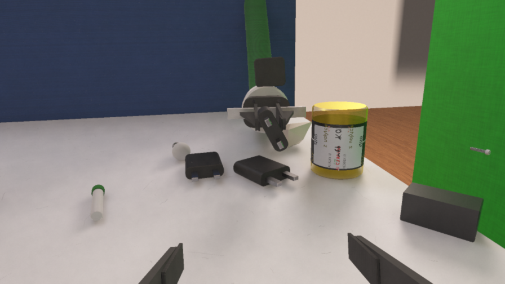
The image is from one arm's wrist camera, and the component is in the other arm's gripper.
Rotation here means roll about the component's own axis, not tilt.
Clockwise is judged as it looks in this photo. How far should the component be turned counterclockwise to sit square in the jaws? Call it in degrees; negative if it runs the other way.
-27

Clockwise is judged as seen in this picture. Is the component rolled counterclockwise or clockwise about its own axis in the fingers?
Counterclockwise
